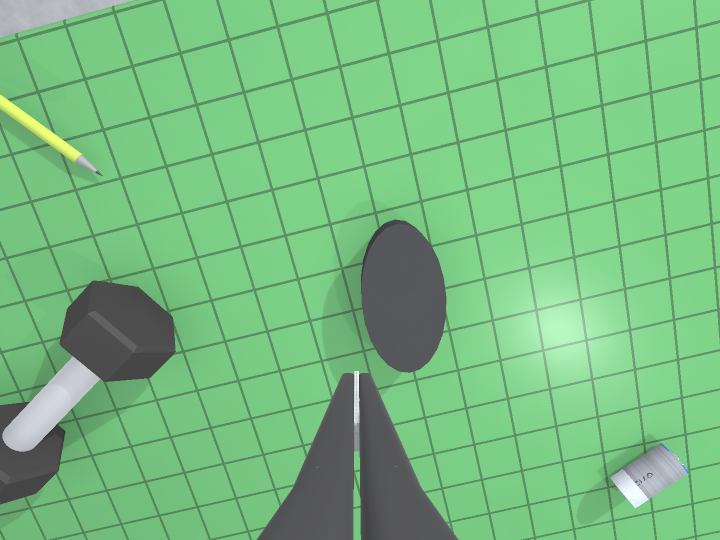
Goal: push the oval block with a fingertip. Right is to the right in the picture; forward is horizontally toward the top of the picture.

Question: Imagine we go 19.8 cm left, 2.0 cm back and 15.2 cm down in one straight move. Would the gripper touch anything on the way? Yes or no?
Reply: Yes
